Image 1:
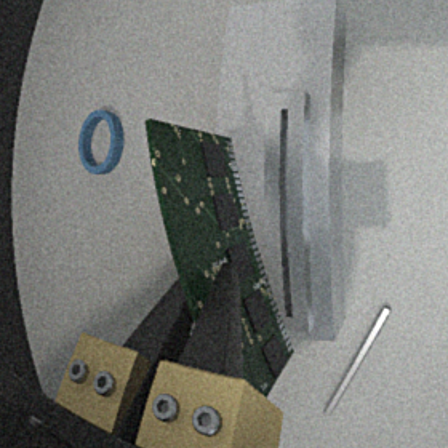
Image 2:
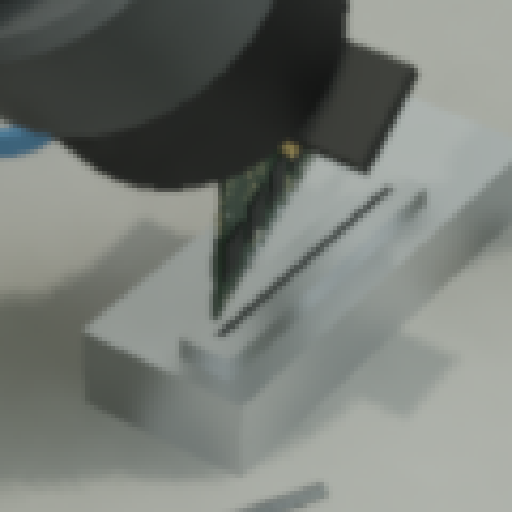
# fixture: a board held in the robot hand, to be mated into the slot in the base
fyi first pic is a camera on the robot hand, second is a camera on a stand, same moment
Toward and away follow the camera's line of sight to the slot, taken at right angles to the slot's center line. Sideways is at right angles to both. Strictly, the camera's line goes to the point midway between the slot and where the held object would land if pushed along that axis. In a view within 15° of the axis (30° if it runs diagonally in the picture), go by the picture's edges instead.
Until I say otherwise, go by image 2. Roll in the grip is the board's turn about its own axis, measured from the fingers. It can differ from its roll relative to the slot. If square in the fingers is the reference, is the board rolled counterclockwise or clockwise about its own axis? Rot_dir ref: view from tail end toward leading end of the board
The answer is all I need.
Counterclockwise
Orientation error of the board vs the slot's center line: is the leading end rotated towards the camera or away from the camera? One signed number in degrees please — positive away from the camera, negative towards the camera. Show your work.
Leading end at (268, 229)
20 mm back along its center line: (274, 159)
If it were straight, that would be at (270, 157)
The difference has a component of 1.2 px towards the camera
At about 2.59 px/mm, that's 1.2 / 2.59 = 0.5 mm
Its tail end leans asin(0.5 / 20) = 1° that way, so its leading end points away from the camera
So: 1
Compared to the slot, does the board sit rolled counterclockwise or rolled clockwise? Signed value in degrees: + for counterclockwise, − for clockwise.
15
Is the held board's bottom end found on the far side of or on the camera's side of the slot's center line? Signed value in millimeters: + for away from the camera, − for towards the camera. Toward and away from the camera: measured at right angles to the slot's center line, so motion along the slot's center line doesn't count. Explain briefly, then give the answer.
Image 2: leading end at (268, 229), slot at (308, 258)
Image 1: leading end at (256, 249), slot at (283, 216)
Let g be the gap along the axis, d the offset away from image 2's camera, and s the offset to the right in image 2
s ≈ -9.4 mm
In image 2 it looks 6.2 mm out along the axis: 0.79 g + 0.61 d + 0.01 s = 6.2
In image 1 it looks 7.4 mm across the axis (down is positive): -0.96 d - 0.28 s = 7.4
Solving: g = 11.8 mm, d = -5.0 mm
So: -5.0
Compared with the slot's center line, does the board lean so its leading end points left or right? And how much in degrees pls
Left, 2 deg
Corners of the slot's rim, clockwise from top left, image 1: (281, 110), (288, 109), (292, 316), (285, 315)
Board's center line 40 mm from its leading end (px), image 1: (187, 283)
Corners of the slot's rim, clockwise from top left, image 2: (215, 332), (385, 185), (394, 189), (224, 337)
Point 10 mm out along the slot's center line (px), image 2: (309, 223)
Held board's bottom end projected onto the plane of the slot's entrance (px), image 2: (267, 269)
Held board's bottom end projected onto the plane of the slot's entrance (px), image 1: (270, 242)
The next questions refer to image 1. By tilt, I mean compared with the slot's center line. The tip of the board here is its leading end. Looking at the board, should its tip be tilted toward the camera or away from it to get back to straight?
toward
